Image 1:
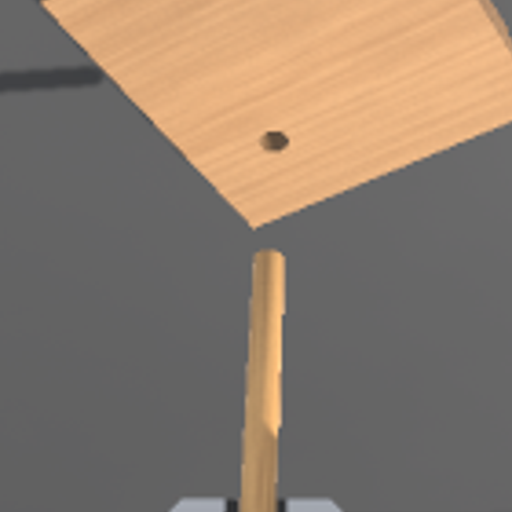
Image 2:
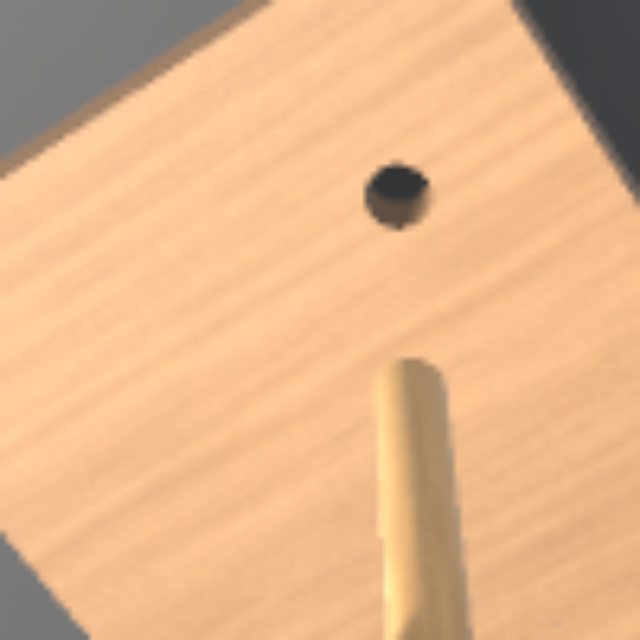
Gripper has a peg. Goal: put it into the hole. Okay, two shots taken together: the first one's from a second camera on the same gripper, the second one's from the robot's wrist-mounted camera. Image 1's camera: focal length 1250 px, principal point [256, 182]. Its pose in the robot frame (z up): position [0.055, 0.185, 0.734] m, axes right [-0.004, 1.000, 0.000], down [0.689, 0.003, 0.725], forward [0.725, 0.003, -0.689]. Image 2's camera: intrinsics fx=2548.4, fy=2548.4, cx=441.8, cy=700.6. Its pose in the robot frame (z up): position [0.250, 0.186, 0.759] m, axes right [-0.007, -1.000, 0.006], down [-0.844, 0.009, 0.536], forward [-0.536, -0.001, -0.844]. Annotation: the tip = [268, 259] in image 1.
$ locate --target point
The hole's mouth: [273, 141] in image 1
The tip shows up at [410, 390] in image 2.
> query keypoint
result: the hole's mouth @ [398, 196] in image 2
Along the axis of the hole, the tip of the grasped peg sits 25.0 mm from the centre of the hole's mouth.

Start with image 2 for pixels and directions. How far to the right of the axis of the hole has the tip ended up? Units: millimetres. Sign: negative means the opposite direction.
1.0

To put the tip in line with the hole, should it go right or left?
left

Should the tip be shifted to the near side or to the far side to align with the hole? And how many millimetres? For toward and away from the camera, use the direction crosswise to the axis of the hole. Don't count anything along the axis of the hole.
2.1 mm to the near side

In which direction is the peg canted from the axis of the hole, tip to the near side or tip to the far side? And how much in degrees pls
0°

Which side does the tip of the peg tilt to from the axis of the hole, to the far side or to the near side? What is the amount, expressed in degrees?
0°

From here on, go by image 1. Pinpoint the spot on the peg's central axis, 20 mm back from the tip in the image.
[263, 381]

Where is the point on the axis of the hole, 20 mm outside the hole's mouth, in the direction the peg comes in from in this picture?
[274, 242]

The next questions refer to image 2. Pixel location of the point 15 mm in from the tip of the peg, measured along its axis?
[420, 515]

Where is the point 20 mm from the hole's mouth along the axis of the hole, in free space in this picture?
[395, 321]

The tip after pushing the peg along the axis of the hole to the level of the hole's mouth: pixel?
[412, 227]

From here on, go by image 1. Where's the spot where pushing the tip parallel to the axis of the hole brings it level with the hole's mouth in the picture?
[267, 131]
